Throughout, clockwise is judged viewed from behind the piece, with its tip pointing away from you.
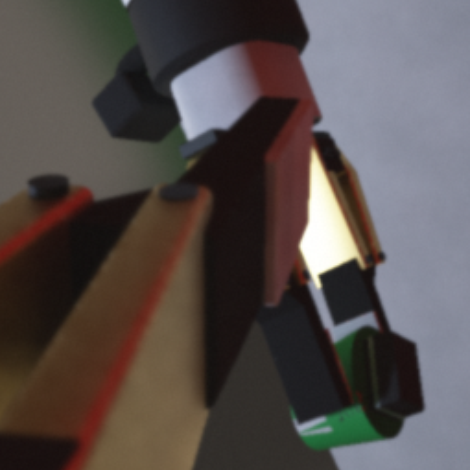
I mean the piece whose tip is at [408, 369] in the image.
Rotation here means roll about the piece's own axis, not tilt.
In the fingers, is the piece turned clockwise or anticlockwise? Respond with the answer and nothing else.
Anticlockwise

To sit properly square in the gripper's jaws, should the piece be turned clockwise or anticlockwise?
Clockwise
